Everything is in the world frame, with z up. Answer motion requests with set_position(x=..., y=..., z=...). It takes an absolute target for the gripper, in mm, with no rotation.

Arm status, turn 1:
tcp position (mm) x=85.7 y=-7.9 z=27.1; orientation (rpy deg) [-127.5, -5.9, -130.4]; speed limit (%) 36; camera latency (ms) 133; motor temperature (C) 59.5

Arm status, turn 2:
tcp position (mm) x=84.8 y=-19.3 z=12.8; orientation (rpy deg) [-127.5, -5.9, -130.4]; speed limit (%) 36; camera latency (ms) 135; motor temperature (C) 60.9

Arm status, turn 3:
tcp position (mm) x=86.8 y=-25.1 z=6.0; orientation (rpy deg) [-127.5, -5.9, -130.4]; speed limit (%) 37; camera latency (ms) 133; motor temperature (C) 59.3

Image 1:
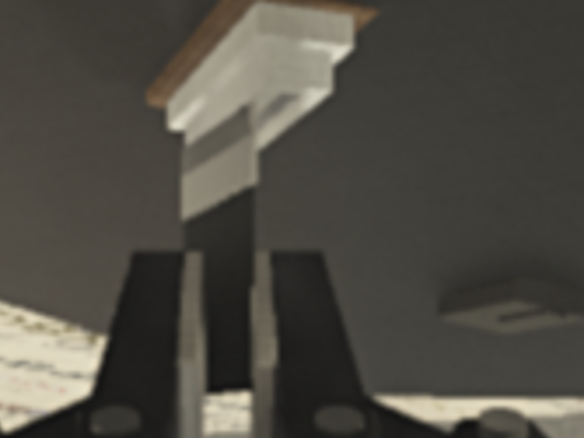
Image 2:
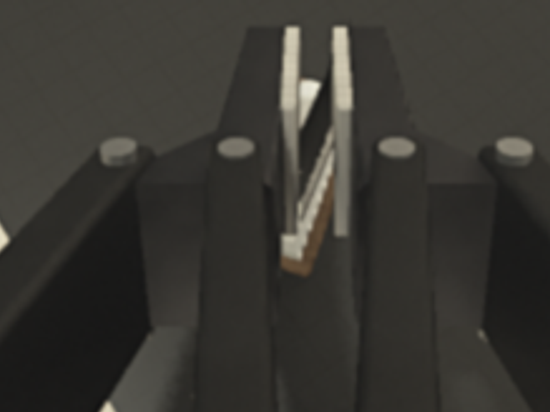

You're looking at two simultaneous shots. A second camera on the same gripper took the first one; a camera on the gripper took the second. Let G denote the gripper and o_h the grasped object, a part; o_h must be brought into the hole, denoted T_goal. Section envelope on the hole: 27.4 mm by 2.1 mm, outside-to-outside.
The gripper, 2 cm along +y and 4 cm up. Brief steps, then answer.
Now at x=86.8 y=-25.1 z=6.0
Move by x=0.0 y=20.0 z=40.0
x: 86.8 + 0.0 = 86.8
y: -25.1 + 20.0 = -5.1
z: 6.0 + 40.0 = 46.0
Final answer: set_position(x=86.8, y=-5.1, z=46.0)
